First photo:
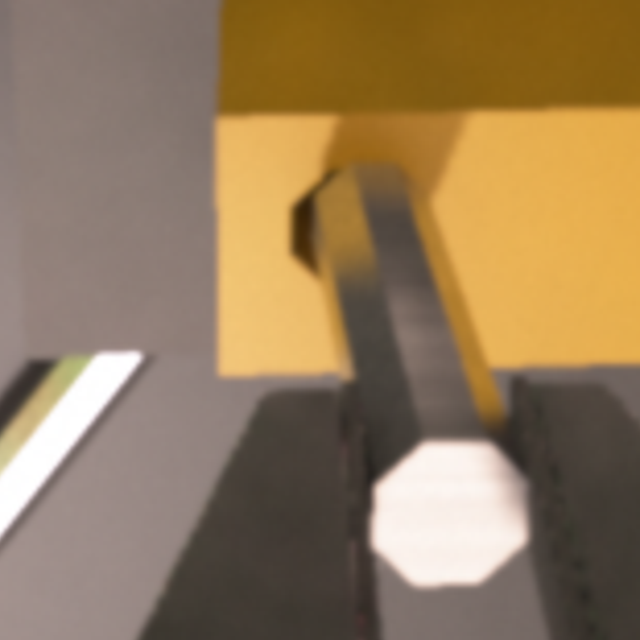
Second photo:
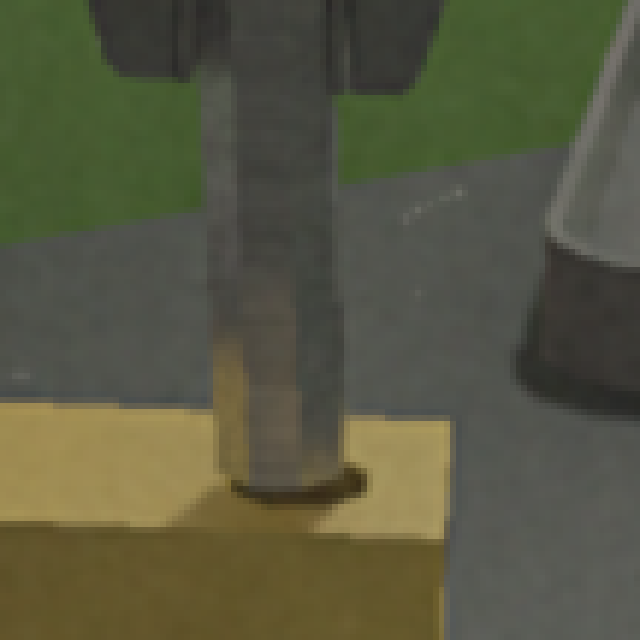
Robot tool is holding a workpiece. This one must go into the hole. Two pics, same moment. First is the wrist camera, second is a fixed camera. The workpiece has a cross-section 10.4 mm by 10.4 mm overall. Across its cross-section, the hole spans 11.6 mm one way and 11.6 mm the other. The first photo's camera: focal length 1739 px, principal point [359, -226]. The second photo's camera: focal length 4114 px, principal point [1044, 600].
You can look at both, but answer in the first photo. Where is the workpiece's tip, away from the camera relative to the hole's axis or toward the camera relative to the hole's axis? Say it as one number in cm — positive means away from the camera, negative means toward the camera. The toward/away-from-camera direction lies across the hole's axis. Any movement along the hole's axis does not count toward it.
-0.24
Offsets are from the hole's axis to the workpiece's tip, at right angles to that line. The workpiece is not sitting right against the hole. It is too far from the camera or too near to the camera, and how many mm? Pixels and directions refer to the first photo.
Too near to the camera, by 2.4 mm.
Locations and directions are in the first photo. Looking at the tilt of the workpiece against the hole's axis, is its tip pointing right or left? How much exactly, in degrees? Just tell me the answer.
3° left
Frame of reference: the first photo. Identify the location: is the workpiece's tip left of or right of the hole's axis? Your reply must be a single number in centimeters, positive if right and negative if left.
0.16
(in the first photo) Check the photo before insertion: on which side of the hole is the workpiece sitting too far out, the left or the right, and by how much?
The right, 1.6 mm
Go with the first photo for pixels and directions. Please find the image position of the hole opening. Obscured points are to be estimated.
[354, 229]
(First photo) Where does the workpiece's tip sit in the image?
[370, 216]
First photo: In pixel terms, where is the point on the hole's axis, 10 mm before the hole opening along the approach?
[362, 284]
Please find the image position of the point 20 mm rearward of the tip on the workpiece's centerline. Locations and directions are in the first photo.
[401, 328]
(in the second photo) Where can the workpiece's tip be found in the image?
[282, 463]
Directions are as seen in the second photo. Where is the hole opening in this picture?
[298, 479]
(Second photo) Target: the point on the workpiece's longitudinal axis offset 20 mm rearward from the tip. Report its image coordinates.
[274, 242]
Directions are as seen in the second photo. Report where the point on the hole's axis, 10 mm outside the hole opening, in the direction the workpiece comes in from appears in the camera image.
[300, 370]
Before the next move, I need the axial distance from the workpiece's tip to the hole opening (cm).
0.24
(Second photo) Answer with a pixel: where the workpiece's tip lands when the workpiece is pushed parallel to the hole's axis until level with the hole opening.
[281, 490]
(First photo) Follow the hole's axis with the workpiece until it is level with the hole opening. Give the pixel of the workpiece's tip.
[368, 204]
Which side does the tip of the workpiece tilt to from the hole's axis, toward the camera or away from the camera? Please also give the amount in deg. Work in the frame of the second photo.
1° away
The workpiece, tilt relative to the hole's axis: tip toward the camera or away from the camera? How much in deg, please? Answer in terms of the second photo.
1° away
